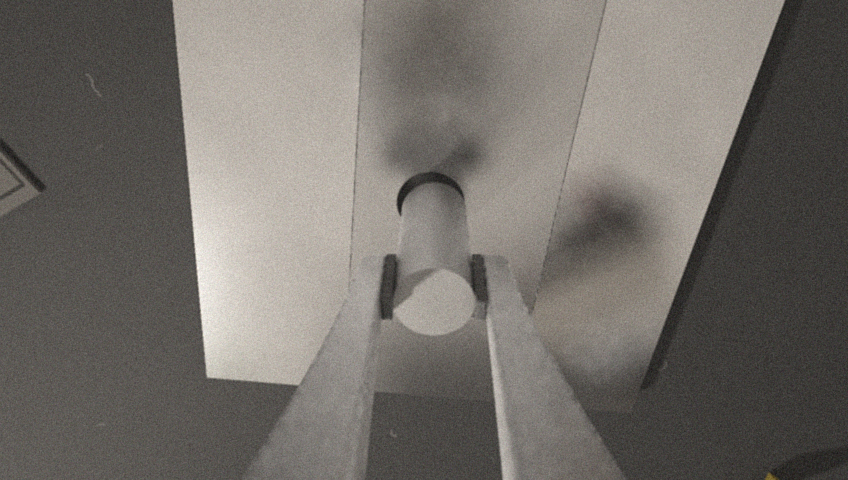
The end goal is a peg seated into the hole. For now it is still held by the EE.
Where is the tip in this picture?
[434, 211]
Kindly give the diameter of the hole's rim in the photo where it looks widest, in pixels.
68 px
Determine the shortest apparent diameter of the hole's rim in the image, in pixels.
61 px
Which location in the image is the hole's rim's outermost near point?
[430, 171]
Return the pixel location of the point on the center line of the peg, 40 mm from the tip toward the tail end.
[434, 292]
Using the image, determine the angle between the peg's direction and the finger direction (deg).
0°
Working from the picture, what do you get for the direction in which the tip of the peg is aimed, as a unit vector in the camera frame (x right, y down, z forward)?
[0.00, -0.50, 0.87]
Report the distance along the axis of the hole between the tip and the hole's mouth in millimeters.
2.1 mm
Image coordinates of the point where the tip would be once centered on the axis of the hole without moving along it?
[430, 206]
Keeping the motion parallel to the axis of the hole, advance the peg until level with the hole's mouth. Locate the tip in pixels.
[434, 208]
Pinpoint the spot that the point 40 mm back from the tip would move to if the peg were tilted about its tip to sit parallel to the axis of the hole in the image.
[434, 292]
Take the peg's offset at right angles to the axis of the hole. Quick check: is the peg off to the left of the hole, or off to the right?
It's off to the right.
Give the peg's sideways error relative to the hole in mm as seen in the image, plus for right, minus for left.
+1.0 mm
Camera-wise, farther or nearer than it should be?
Farther
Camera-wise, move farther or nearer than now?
Nearer
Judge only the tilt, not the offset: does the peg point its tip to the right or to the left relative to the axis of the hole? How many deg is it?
0°
